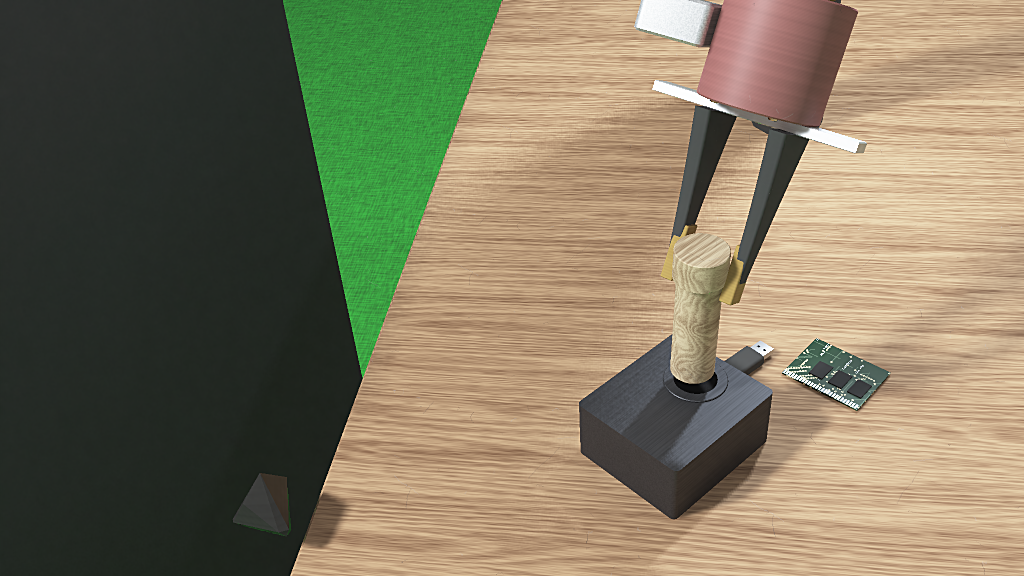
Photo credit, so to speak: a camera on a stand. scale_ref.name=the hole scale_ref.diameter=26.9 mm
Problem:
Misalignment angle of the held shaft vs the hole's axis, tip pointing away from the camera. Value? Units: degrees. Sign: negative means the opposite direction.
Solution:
1
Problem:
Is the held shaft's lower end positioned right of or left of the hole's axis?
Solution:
Left
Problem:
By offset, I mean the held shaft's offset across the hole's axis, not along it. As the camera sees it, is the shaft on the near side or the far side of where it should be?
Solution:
the near side
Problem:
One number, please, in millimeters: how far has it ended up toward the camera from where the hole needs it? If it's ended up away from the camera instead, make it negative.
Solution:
+3.5 mm
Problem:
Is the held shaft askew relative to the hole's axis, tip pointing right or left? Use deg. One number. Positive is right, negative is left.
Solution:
-1
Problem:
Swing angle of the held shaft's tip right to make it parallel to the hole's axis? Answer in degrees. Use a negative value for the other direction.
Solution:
1
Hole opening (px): (695, 378)
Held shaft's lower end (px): (692, 368)
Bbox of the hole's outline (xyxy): [673, 363, 717, 393]
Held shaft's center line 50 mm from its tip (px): (697, 305)
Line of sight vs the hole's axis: 46°
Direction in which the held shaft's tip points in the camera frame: [0.05, 0.77, 0.64]
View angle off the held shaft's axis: 46°
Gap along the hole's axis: 1.17 cm
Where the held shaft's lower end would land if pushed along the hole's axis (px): (691, 382)
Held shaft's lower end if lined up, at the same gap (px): (696, 364)
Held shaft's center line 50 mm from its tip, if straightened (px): (696, 304)
